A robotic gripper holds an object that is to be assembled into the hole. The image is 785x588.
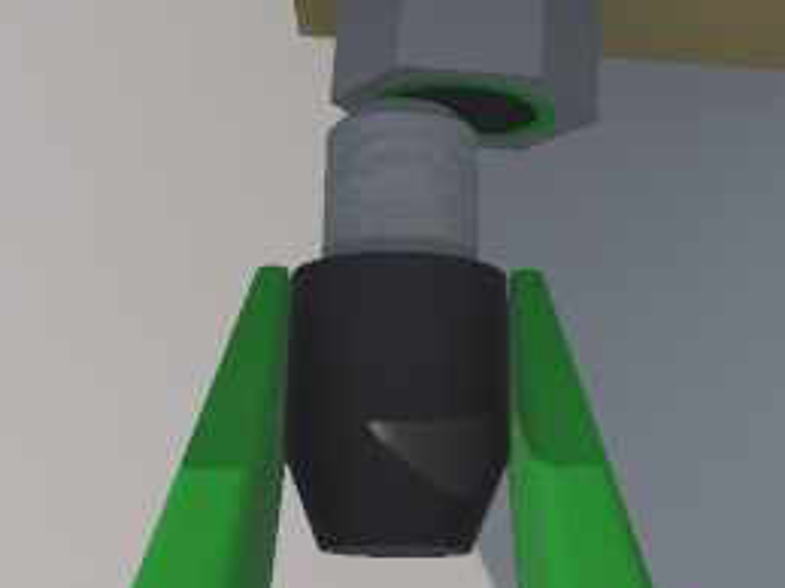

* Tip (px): (402, 116)
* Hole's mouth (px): (463, 111)
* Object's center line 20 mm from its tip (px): (398, 354)
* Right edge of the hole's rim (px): (537, 116)
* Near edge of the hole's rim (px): (466, 86)
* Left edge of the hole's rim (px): (389, 106)
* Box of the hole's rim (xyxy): [389, 85, 537, 135]
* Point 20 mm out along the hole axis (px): (449, 341)
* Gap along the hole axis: 2.1 mm
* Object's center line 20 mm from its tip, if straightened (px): (384, 354)
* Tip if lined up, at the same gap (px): (462, 133)
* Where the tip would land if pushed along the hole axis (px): (404, 93)

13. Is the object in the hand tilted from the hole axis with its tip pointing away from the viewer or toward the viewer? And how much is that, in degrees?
1° away

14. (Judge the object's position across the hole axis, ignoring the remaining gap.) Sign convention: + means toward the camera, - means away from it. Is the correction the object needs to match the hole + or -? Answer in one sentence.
The correction is -.

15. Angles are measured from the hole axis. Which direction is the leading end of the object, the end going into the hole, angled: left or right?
left

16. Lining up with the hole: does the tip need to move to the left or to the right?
Right
